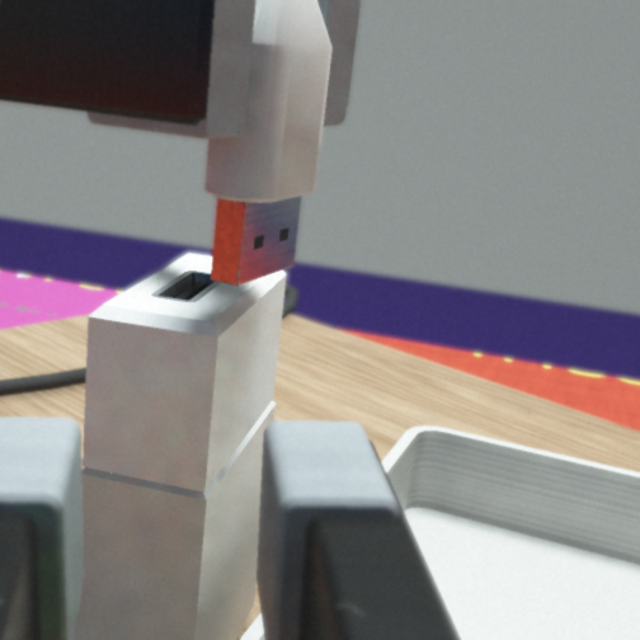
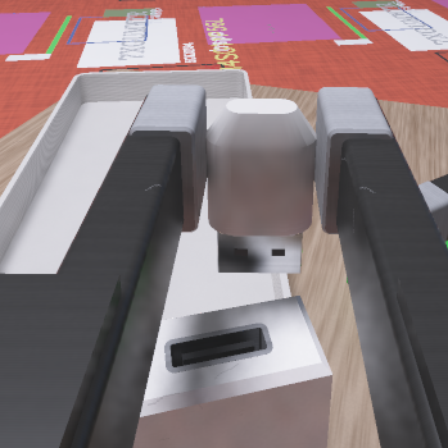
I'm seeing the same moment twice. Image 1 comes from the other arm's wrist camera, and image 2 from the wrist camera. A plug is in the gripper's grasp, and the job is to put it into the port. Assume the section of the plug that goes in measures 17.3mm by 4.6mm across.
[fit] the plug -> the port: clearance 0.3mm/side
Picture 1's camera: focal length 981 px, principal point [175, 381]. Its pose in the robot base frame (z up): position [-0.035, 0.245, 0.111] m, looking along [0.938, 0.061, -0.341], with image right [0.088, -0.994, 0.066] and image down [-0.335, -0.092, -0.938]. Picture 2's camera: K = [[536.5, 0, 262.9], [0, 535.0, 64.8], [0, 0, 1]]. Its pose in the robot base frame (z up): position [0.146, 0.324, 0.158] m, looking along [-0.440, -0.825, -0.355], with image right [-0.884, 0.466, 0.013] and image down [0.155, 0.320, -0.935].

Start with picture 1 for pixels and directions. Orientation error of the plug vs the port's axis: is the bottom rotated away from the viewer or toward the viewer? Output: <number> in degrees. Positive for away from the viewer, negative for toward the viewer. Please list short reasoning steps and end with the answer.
If it were straight, the plug would be seen about 77° from end-on
It's seen about 77° from end-on
Its top leans 77 - 77 = 0°
=> 0
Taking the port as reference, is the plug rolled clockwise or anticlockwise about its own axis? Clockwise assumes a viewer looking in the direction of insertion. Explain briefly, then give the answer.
Across its bottom, its midline runs from [239, 270] to [267, 276]
Matched to the port, that would run from [238, 271] to [269, 275]
So it's rolled about 14° clockwise
=> Clockwise
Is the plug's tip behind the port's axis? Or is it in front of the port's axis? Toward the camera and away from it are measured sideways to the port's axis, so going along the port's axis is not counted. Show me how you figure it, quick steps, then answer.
Picture 1: bottom at [253, 273], port at [191, 285]
Picture 2: bottom at [259, 266], port at [218, 346]
Let g be the gap along the axis, d the offset away from picture 1's camera, and s the offset to the right in picture 1
s ≈ 9.3 mm
In picture 1 it looks 2.4 mm out along the axis: 0.97 g + 0.25 d - 0.01 s = 2.4
In picture 2 it looks 8.9 mm across the axis (right is positive): -0.92 d - 0.4 s = 8.9
Solving: g = 6.1 mm, d = -13.7 mm
=> In front
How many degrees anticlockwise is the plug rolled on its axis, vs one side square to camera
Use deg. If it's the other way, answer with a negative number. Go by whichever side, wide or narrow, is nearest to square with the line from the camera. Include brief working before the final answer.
Across its bottom, its midline runs from [239, 270] to [267, 276]
Square to the camera, that would run from [237, 272] to [269, 274]
So it's rolled about 27° clockwise
=> -27
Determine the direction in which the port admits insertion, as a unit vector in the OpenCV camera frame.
[-0.07, 0.94, 0.34]
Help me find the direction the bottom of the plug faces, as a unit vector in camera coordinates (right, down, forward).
[-0.07, 0.94, 0.34]
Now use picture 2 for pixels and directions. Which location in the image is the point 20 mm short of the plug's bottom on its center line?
[260, 185]
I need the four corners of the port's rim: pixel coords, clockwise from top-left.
[169, 344], [261, 327], [267, 348], [172, 368]
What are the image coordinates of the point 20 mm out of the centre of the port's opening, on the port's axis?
[216, 262]
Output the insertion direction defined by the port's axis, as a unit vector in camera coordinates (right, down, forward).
[-0.01, 0.93, 0.36]
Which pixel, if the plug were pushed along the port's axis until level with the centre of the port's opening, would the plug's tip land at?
[259, 288]
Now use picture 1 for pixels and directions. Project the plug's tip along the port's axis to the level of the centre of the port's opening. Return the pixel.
[249, 314]
